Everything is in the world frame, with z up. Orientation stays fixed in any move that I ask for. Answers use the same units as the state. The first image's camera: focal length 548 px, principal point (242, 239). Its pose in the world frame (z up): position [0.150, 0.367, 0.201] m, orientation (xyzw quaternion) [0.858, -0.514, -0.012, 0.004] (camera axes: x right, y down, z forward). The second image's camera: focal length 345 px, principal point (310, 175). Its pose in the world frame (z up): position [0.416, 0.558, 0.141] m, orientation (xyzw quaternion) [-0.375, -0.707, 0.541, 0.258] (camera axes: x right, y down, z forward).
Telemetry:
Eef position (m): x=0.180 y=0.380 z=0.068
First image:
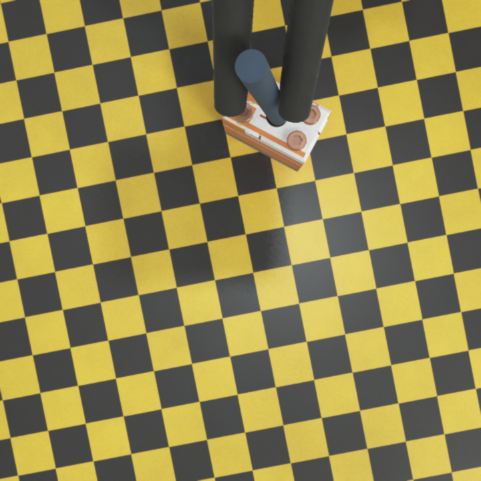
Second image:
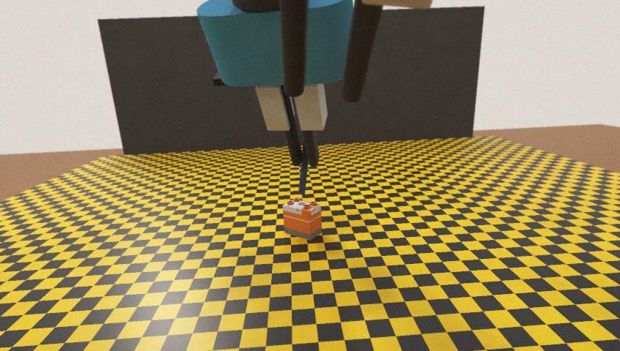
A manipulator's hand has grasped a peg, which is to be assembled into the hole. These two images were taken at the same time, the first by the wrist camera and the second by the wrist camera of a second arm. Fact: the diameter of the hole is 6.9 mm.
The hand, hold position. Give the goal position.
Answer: x=0.180 y=0.380 z=0.068
